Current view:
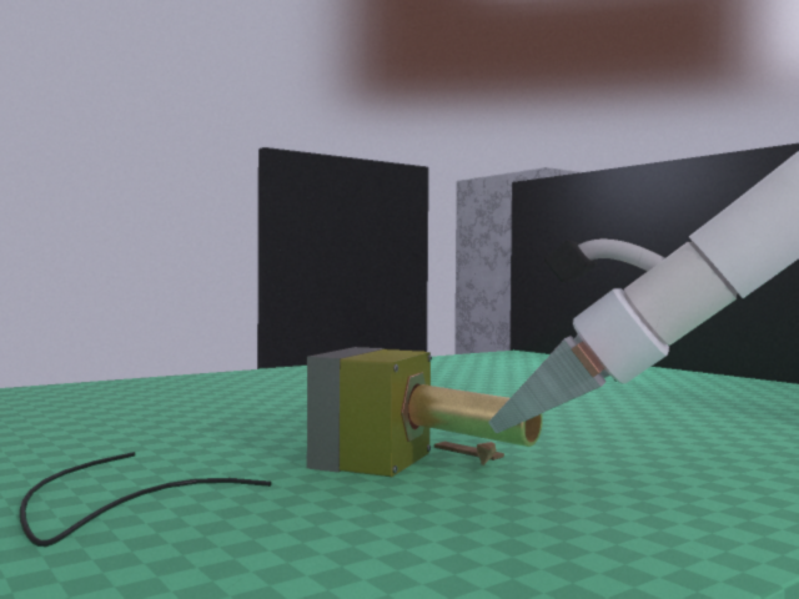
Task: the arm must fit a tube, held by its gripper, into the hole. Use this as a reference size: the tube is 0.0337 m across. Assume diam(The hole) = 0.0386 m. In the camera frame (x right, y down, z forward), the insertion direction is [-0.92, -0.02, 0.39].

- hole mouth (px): (416, 406)
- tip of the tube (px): (420, 404)
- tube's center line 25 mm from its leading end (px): (446, 409)
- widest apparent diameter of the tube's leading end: 41 px
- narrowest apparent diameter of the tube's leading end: 23 px
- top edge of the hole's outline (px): (418, 383)
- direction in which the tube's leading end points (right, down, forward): [-0.79, -0.05, 0.61]
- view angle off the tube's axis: 56°
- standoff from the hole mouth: 6.0 mm
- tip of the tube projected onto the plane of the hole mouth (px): (414, 404)
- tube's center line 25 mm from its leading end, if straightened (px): (449, 407)

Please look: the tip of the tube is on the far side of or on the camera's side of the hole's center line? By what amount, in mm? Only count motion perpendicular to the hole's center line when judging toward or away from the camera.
Unclear from this view: probably between 13.0 mm to the camera's side and 0.0 mm. I'd look again from closer, or from another side.

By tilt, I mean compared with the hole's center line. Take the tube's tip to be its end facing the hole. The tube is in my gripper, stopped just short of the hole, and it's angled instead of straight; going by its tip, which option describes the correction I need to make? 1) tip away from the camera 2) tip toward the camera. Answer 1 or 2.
2

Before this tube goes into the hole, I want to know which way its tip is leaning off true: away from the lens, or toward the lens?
Away from the lens

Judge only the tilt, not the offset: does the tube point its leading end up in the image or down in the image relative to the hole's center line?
up

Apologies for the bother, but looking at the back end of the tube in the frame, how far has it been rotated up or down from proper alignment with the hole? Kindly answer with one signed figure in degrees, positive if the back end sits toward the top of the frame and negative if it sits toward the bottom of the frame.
-4°
